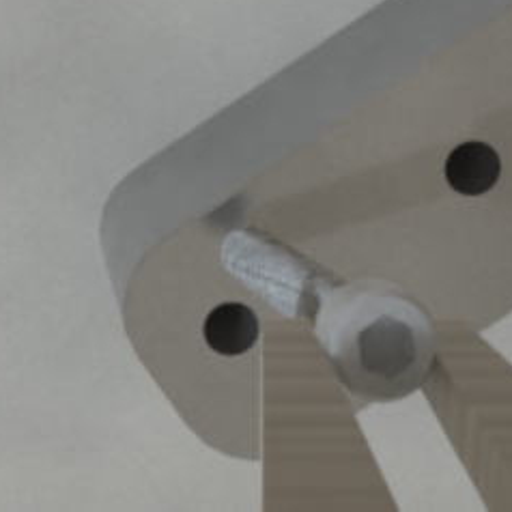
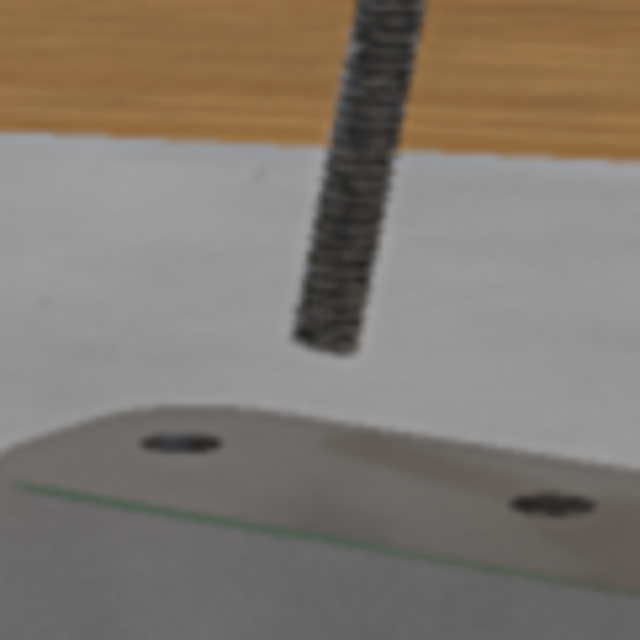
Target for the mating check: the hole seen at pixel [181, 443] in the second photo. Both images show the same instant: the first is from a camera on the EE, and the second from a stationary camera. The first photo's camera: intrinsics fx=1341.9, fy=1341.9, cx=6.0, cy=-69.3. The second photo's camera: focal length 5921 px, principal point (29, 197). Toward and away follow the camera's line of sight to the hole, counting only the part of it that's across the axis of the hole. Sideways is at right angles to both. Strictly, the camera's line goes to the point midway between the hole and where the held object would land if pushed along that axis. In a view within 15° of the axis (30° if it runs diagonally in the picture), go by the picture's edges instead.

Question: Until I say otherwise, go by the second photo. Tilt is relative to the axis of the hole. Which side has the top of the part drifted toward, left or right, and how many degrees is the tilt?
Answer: Right, 11°
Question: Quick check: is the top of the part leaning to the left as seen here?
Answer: No.
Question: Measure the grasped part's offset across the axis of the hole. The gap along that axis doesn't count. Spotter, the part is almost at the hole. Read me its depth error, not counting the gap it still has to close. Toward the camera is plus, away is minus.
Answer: -4.4 mm
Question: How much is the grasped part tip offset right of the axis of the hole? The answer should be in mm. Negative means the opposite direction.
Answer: 11.0
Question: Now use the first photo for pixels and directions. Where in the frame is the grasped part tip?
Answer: (246, 252)
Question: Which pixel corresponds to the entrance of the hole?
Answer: (231, 328)
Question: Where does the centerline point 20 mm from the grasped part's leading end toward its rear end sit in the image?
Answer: (307, 293)
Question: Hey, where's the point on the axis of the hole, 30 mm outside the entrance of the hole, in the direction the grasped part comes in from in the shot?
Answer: (295, 463)
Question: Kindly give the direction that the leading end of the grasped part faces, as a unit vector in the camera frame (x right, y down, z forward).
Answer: [-0.11, 0.04, 0.99]
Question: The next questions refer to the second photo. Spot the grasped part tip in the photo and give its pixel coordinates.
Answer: (322, 346)
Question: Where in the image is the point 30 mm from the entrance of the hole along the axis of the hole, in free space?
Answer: (182, 60)
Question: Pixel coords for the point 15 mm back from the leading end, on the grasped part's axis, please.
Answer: (360, 160)
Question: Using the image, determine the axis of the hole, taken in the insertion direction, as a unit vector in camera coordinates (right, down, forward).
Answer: [0.00, 0.98, 0.20]
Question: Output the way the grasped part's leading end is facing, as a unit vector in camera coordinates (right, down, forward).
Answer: [-0.18, 0.96, 0.21]
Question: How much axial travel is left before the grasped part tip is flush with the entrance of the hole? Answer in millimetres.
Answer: 6.7 mm
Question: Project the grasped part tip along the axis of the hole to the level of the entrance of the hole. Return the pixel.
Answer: (322, 431)
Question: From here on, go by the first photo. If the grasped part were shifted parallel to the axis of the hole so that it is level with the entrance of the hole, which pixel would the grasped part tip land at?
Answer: (234, 230)
